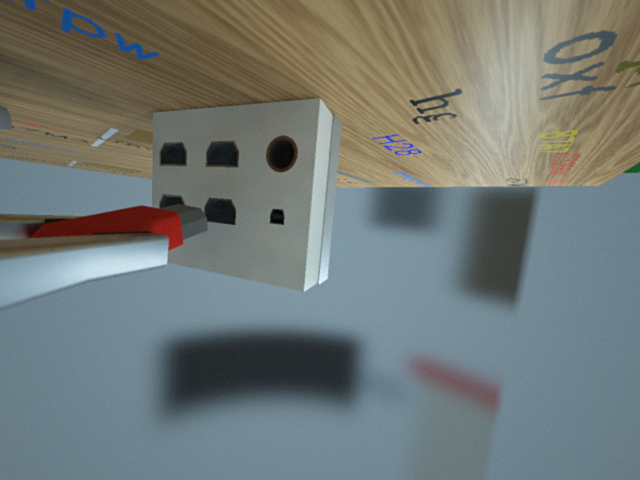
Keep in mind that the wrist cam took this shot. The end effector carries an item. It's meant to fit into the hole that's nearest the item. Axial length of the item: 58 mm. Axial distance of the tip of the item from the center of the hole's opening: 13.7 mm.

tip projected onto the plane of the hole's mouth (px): [210, 217]
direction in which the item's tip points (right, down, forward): [0.31, -0.32, 0.90]
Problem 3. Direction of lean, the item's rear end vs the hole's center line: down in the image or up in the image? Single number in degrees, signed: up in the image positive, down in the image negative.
-14.4
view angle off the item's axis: 48.0°
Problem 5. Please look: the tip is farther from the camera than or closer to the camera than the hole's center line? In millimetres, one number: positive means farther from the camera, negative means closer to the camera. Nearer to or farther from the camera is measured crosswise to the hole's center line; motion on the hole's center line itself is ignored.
7
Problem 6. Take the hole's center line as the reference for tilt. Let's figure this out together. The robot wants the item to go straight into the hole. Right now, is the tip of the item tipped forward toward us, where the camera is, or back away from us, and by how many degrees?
Back away from us, 2.6 degrees.
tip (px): [191, 216]
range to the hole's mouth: 15.3 cm
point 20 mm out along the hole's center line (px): [190, 209]
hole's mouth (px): [219, 210]
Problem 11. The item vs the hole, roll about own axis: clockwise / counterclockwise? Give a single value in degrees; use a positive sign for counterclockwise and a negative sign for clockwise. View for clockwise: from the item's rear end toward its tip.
-4.4
